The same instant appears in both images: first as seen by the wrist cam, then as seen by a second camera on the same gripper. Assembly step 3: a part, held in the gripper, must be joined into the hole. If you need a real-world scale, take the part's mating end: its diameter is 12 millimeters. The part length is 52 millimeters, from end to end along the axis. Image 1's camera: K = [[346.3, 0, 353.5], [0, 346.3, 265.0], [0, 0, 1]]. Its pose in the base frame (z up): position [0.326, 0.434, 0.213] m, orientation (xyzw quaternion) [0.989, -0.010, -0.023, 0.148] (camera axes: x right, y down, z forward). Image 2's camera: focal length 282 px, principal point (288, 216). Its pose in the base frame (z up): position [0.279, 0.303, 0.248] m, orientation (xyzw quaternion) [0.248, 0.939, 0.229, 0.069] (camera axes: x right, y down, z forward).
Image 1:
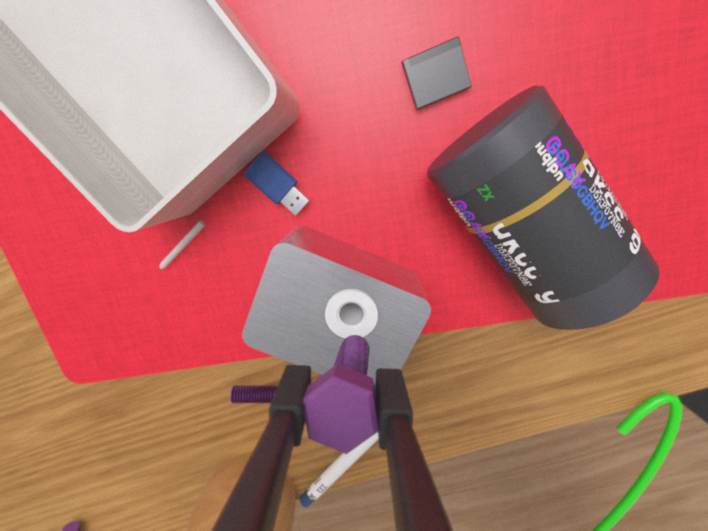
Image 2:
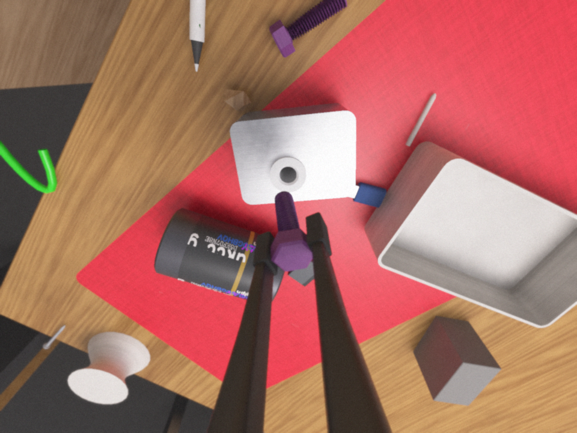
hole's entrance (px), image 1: (351, 315)
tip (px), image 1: (355, 348)
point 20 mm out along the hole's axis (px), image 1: (349, 334)
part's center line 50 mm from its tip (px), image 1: (340, 414)
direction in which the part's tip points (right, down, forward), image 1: [0.08, -0.11, 0.99]
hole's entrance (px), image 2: (288, 175)
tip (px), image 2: (283, 198)
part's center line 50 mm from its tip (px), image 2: (293, 255)
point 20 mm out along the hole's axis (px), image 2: (287, 185)
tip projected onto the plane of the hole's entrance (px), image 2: (285, 179)
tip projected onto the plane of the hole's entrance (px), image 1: (357, 312)

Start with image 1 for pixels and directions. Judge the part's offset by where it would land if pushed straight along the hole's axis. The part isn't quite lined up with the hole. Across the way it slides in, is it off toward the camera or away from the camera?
toward

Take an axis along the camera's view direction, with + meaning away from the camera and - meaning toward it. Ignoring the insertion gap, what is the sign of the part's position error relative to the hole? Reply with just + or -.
-

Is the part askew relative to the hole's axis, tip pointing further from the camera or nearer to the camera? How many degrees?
further, 11°

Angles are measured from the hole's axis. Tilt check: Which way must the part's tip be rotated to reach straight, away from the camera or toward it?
The tip must be rotated 11° toward the camera.

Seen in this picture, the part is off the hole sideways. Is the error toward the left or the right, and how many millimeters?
Toward the right, 3.1 mm

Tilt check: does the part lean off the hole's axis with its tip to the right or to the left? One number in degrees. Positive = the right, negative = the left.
3

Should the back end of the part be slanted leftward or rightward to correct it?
It should be slanted rightward.
